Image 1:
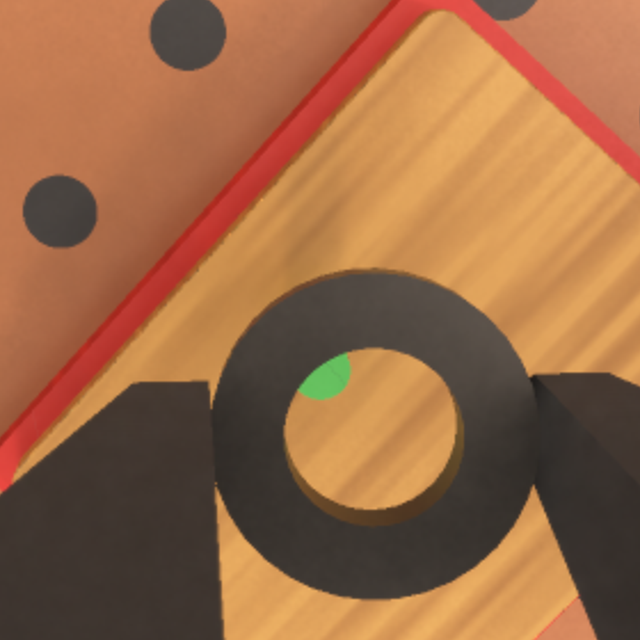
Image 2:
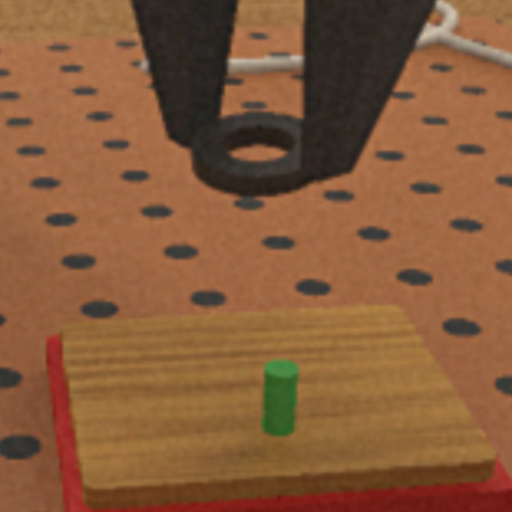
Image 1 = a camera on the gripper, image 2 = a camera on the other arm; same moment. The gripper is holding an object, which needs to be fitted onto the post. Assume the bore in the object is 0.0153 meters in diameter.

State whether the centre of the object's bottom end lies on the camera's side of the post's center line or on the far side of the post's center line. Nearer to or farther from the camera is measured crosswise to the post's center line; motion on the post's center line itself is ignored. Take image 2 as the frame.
camera's side

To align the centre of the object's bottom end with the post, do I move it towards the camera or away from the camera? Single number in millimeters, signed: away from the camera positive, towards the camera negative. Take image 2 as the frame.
10

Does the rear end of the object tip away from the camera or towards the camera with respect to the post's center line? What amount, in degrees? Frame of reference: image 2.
towards, 8°

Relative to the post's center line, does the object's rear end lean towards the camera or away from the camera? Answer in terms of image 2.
towards
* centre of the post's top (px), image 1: [320, 371]
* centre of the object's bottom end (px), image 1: [370, 424]
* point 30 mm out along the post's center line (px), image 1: [339, 454]
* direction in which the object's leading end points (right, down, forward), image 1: [0.03, -0.06, 1.00]
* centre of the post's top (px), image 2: [281, 368]
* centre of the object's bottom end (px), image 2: [258, 164]
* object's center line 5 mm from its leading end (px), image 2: [258, 143]
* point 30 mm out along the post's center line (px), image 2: [288, 252]
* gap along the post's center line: 55 mm
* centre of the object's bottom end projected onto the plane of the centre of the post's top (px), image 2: [247, 388]
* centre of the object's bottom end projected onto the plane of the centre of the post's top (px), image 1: [324, 278]

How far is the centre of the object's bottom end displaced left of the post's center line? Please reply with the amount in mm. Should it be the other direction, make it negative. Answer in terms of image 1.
-4

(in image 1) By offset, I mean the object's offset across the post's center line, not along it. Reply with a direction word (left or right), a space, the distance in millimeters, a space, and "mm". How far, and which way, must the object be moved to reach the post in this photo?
left 4 mm

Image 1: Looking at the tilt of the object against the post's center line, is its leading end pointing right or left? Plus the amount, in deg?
0°
